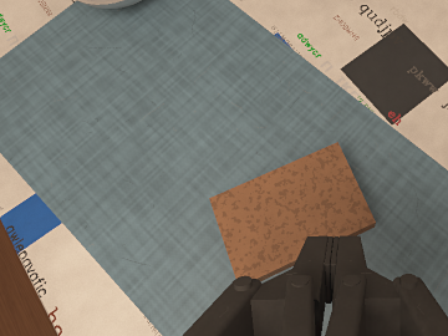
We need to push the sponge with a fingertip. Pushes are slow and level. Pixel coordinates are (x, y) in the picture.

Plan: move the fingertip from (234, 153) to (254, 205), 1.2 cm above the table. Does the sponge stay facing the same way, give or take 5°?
No
